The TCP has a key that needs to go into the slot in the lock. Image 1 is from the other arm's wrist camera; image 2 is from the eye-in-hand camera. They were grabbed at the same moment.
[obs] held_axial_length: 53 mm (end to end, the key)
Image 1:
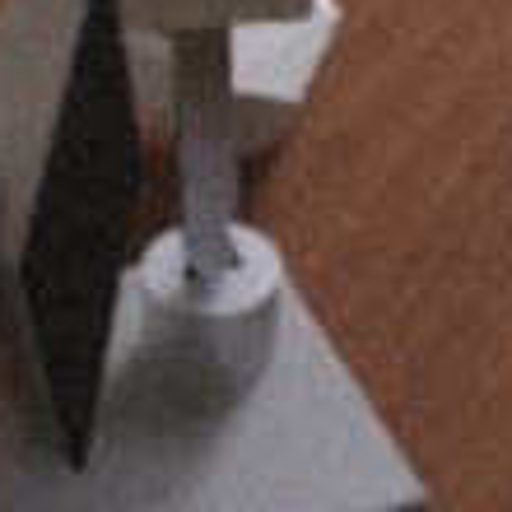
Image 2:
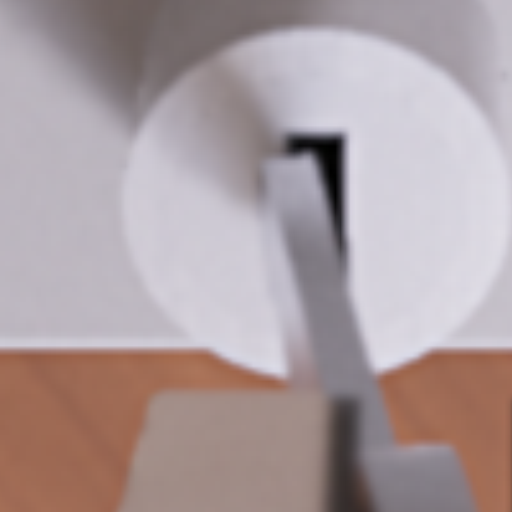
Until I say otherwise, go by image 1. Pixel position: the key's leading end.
(213, 273)
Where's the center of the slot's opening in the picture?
(212, 266)
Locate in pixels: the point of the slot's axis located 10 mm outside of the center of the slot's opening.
(213, 203)
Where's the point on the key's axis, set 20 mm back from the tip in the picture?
(206, 129)
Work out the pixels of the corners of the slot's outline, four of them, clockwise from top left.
(178, 267), (237, 252), (245, 266), (186, 282)
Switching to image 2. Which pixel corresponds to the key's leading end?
(281, 202)
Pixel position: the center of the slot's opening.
(316, 209)
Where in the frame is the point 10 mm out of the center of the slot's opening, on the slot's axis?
(310, 317)
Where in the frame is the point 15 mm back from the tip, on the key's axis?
(325, 366)
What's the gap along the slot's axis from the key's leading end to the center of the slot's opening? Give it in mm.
0.3 mm
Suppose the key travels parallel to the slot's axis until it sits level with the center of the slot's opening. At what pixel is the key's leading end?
(281, 199)
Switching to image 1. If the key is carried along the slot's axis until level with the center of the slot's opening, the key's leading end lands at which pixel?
(213, 275)
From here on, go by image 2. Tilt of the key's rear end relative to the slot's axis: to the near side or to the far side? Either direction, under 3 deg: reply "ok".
ok
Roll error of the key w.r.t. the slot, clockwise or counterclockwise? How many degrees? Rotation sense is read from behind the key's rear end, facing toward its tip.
1 deg counterclockwise
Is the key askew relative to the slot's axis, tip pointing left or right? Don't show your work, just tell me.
left
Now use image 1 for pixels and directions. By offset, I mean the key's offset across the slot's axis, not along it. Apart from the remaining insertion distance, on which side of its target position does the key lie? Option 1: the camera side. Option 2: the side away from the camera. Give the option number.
1
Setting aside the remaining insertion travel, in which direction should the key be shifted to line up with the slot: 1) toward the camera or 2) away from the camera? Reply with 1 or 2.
2
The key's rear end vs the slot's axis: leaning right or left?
left
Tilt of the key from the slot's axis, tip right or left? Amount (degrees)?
3 deg right
